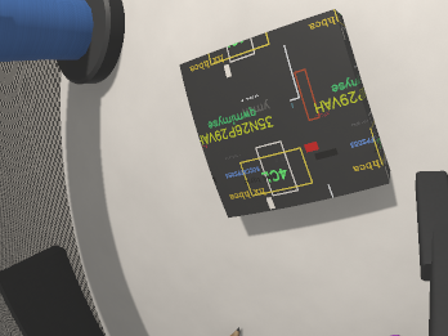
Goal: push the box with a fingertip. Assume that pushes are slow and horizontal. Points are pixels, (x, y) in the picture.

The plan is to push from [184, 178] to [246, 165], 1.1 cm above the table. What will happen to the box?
It slides, and turns counterclockwise by about 10° (seen from above).
